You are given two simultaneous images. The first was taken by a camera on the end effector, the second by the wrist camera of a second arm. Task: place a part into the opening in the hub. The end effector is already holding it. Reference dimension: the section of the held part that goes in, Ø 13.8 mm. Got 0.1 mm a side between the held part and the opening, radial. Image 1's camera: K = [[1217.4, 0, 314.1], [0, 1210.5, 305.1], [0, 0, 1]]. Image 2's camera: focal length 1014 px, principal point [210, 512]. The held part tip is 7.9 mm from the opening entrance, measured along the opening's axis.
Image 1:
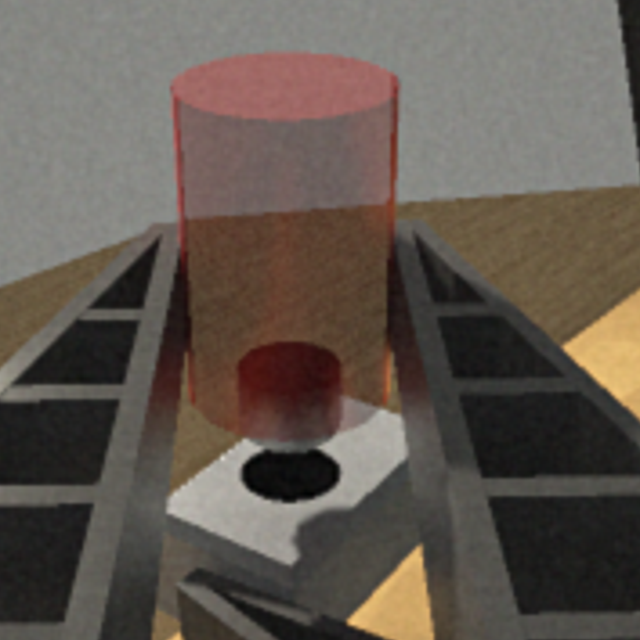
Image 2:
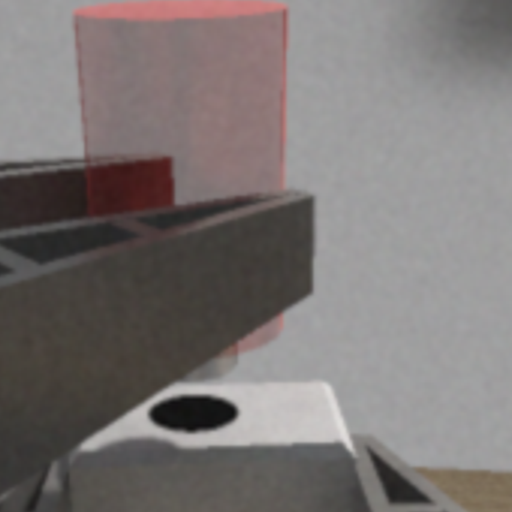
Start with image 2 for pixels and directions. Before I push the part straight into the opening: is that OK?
Yes. It's lined up and straight, so slide it straight in.
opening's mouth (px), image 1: [290, 472]
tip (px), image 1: [290, 424]
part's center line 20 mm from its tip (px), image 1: [288, 294]
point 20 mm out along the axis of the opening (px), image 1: [288, 347]
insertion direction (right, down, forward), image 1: [0.00, 0.89, 0.46]
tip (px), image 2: [192, 365]
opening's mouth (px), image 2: [193, 412]
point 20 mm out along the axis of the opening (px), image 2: [189, 286]
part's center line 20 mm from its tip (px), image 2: [187, 231]
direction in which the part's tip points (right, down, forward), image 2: [0.02, 0.86, 0.52]
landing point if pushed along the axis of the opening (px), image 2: [193, 412]
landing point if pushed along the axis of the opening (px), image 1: [290, 472]
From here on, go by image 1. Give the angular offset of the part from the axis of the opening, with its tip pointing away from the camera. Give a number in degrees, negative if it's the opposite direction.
0
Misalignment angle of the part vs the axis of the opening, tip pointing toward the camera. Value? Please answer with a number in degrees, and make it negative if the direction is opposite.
0
